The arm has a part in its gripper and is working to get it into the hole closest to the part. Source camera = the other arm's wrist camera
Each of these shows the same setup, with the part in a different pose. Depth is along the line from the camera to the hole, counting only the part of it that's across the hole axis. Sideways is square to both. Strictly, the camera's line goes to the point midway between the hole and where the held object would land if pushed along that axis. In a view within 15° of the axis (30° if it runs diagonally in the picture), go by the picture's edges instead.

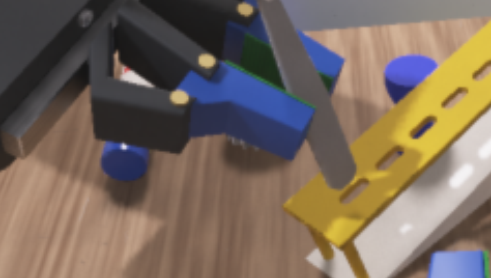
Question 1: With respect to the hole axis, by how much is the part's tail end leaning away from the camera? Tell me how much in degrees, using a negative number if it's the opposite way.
0.0
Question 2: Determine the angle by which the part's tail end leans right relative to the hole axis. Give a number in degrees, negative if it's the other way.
0.0
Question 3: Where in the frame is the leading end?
(345, 183)
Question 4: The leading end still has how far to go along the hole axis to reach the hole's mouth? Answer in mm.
7.1 mm

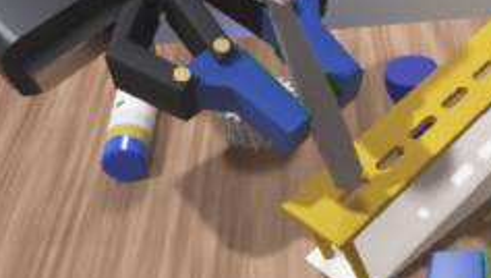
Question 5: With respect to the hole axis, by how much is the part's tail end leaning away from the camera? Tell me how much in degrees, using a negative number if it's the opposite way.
0.0
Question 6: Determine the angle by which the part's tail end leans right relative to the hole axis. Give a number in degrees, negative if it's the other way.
0.0
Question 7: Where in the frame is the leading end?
(351, 184)
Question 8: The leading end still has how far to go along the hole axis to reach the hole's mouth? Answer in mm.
3.8 mm

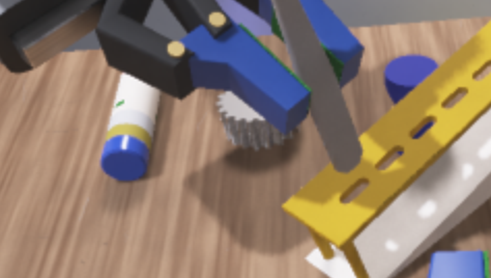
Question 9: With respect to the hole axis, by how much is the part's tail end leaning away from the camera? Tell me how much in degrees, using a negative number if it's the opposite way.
0.0
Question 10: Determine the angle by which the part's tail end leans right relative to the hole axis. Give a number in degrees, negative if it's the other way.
0.0
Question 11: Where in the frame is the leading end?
(351, 166)
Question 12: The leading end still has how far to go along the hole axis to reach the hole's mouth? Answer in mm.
13.1 mm

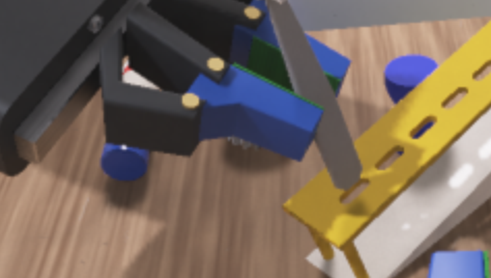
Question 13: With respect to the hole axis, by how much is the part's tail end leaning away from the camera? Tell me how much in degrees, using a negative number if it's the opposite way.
0.0
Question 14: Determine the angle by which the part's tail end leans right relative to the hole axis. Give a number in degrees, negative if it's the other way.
0.0
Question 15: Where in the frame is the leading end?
(351, 183)
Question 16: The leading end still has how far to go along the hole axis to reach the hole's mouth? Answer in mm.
4.4 mm

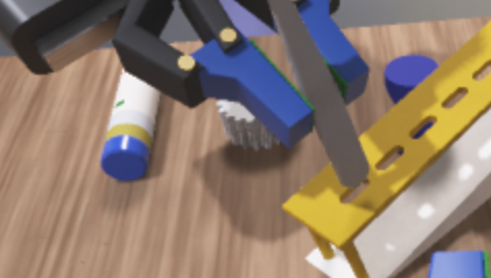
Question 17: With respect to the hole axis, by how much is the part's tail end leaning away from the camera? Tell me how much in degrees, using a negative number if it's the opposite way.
2.4
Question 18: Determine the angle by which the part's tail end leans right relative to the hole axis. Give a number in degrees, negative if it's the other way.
-1.2
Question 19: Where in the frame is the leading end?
(358, 181)
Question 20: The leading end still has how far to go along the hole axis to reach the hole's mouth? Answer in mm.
4.8 mm

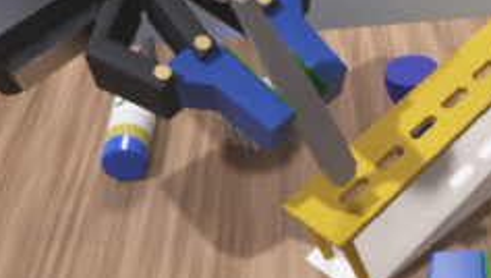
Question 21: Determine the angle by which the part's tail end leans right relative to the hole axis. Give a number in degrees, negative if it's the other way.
-5.7
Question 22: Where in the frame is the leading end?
(347, 179)
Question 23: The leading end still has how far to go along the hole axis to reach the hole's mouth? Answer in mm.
5.4 mm

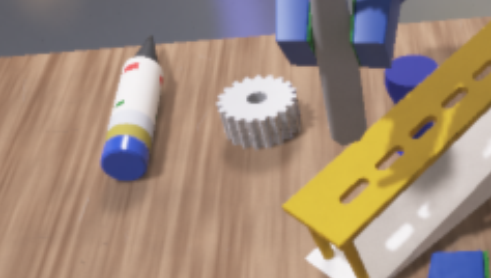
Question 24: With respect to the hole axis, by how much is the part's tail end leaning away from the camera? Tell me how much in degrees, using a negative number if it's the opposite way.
1.0
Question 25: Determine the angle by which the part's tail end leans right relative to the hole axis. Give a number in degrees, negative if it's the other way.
9.0
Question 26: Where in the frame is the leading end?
(350, 141)
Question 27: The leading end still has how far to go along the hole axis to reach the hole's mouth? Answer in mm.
25.0 mm

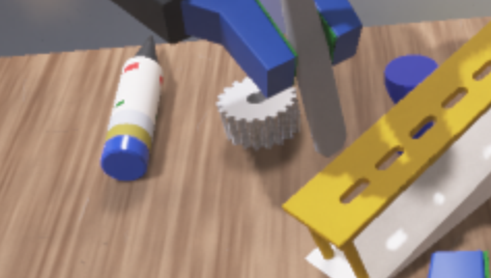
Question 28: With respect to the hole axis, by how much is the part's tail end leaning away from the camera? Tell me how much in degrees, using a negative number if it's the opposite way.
4.1
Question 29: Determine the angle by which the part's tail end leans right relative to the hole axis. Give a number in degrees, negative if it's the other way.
6.9
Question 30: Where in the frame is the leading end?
(333, 151)
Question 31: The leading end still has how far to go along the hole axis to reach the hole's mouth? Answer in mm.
23.7 mm
